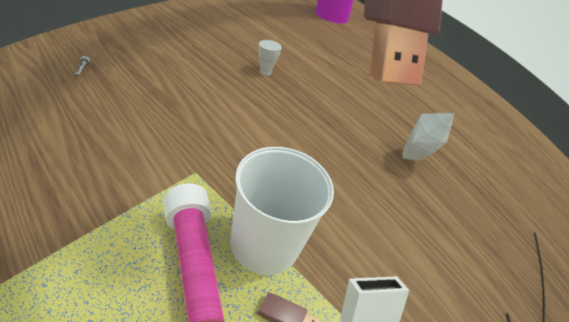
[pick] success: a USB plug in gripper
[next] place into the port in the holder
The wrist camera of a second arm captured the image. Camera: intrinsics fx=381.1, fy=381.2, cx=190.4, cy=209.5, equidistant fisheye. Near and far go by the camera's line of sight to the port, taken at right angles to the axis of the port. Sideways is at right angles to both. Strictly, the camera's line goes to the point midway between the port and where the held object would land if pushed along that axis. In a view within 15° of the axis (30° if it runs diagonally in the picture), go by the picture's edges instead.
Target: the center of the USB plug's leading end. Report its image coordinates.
(395, 81)
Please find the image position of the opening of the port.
(379, 284)
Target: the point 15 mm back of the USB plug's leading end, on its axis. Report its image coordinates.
(404, 12)
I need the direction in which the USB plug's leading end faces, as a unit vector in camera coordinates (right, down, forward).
[-0.01, 0.87, 0.49]
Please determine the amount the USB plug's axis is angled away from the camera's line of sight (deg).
83.3°
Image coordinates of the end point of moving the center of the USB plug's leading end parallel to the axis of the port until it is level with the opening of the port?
(363, 293)
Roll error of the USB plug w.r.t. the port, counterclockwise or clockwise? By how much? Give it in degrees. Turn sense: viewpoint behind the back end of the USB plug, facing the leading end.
counterclockwise, 14.7°
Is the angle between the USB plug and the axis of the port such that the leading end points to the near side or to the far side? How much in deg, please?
far side, 8.4°
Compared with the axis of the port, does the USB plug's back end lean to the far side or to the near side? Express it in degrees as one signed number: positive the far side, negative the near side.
-8.4
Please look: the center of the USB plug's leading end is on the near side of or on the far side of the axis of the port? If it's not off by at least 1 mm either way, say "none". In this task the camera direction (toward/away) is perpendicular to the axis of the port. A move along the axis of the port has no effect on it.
near side
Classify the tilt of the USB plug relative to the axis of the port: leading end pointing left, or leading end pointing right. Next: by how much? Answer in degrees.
left, 5.2°
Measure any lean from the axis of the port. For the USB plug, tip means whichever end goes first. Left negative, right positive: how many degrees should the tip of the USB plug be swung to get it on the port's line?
5.2°
